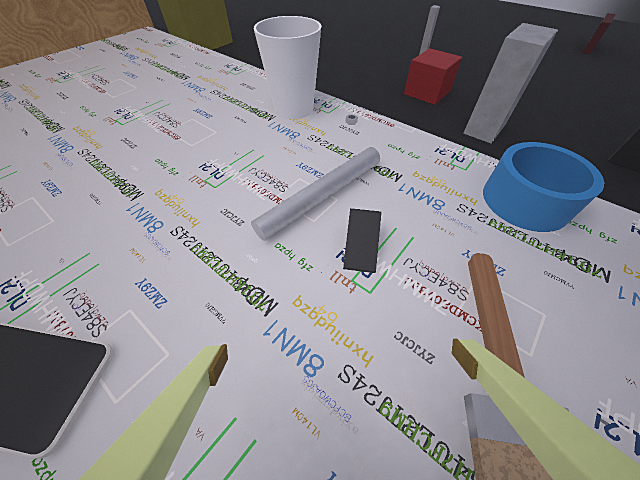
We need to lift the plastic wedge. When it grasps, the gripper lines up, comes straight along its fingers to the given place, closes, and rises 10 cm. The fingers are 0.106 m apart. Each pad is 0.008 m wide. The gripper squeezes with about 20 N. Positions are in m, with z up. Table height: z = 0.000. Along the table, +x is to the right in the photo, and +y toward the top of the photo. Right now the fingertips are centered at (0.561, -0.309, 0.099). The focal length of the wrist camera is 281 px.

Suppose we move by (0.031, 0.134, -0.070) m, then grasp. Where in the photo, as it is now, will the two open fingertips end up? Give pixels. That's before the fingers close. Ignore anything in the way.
(307, 228) and (417, 226)

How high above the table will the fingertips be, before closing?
0.029 m

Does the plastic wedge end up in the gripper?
No

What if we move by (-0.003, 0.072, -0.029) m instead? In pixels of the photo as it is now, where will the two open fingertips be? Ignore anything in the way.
(255, 257) and (404, 254)

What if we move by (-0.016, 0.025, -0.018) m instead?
(216, 316) and (400, 312)

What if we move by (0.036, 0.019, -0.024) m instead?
(307, 328) and (489, 324)

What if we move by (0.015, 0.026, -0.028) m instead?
(272, 321) and (446, 317)

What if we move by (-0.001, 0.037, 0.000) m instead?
(240, 281) and (431, 276)

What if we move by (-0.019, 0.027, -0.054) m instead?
(229, 333) and (384, 329)

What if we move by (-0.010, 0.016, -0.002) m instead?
(215, 320) and (422, 315)

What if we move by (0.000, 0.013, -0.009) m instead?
(237, 330) and (439, 326)
